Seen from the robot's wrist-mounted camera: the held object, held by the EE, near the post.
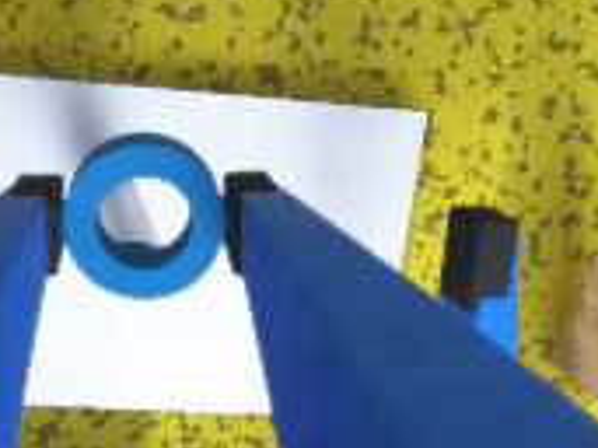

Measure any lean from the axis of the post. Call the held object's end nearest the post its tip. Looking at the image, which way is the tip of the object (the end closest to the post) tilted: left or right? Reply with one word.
right
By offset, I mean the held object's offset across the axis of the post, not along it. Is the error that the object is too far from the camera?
No
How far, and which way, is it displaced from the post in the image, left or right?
5.4 mm right
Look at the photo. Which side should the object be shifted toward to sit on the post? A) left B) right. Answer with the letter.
A
